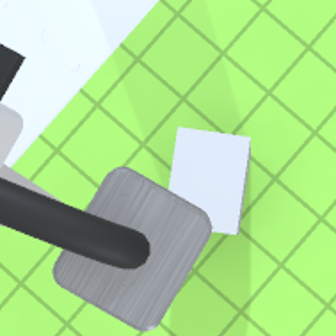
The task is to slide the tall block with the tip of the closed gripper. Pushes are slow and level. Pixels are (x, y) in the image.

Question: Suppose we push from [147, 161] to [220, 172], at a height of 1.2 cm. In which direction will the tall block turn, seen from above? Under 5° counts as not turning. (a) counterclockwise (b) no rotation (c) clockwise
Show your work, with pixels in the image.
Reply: In the image, it goes mostly right.
The center of mass is at [211, 185].
The push's line passes above the center of mass.
Pushing right, above the center of mass, turns it clockwise.
Answer: c
